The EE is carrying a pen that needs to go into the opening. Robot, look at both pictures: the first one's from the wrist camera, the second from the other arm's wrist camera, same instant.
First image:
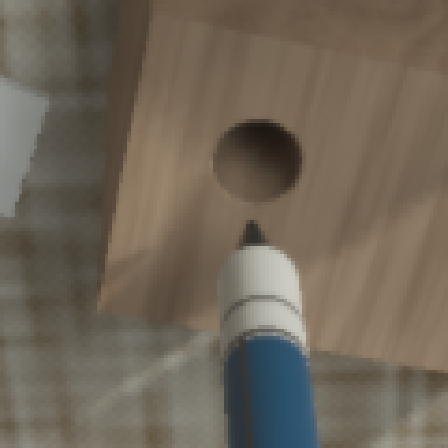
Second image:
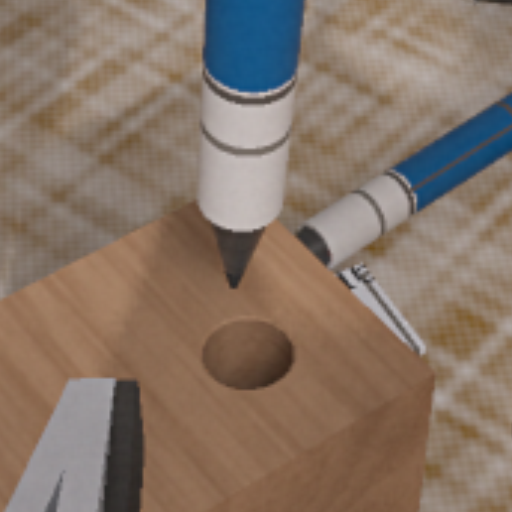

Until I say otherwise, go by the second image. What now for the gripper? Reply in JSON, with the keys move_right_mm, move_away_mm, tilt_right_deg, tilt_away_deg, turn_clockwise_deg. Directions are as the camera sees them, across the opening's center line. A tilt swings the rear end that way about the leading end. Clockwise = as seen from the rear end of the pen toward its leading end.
{"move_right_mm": 1.6, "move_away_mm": -2.9, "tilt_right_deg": -4, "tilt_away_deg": 5, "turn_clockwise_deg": 0}

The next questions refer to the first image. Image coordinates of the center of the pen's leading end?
x=251, y=223

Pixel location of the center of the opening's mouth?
x=257, y=163

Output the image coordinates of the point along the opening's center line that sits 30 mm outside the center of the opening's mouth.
x=264, y=289

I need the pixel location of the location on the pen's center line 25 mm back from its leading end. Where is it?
x=260, y=313

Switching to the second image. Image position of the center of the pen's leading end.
x=233, y=286

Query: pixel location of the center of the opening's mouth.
x=247, y=352

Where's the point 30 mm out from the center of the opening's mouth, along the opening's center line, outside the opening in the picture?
x=243, y=186

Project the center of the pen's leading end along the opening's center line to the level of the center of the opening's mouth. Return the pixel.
x=235, y=335

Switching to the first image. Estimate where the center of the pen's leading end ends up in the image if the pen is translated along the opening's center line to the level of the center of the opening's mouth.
x=249, y=185

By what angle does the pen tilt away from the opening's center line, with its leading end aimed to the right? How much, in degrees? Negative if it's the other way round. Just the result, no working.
-1.1
